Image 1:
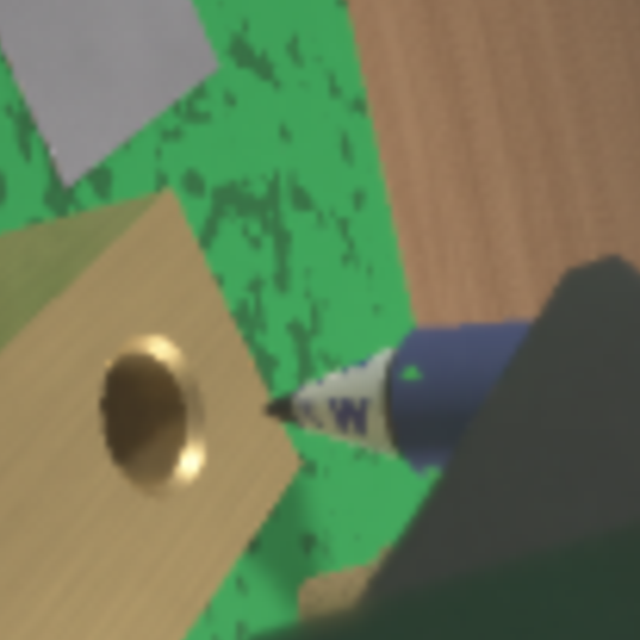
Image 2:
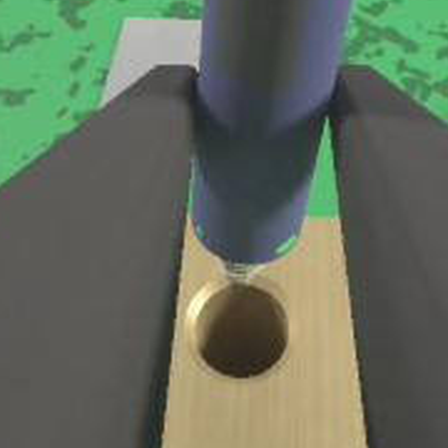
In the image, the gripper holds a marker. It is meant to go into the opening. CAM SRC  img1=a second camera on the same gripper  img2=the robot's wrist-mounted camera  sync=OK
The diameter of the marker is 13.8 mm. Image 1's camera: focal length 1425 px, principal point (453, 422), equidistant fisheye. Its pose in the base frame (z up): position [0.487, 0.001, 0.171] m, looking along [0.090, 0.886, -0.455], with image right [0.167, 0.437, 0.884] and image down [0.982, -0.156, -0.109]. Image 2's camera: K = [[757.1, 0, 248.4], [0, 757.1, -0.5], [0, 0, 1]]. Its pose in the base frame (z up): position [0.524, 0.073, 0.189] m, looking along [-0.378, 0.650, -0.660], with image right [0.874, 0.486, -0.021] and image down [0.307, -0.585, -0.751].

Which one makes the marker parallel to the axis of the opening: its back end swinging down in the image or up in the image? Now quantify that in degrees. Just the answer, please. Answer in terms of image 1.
4 degrees up
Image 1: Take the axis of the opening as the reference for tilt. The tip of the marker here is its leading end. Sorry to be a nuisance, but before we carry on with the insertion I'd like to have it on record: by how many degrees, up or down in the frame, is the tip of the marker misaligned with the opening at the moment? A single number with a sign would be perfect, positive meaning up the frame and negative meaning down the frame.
+4°
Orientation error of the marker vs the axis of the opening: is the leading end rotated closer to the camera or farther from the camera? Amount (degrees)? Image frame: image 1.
4 degrees closer
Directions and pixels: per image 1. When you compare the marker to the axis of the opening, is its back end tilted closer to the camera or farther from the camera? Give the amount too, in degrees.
4 degrees farther
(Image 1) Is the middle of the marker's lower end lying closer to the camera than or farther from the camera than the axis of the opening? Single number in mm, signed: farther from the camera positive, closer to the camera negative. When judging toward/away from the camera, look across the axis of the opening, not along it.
-1.7
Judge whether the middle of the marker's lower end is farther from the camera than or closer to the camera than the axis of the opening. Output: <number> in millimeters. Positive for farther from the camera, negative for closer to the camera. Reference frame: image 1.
-1.7
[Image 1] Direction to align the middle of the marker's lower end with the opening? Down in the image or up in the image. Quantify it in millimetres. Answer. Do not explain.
0.9 mm up
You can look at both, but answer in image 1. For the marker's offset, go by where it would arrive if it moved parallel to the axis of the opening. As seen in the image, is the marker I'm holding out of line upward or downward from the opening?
downward
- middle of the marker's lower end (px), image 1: (266, 409)
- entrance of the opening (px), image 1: (155, 416)
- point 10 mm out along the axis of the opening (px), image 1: (230, 406)
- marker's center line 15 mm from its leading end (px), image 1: (405, 402)
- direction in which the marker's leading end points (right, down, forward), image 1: [-0.92, 0.04, 0.38]
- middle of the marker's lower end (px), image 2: (236, 285)
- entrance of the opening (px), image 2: (241, 325)
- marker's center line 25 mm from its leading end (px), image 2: (252, 172)
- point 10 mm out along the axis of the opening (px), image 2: (239, 292)
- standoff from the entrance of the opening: 15.5 mm
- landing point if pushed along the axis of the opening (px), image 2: (240, 337)
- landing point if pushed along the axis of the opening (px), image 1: (146, 426)
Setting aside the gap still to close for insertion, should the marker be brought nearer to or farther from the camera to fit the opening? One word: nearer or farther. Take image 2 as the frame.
farther
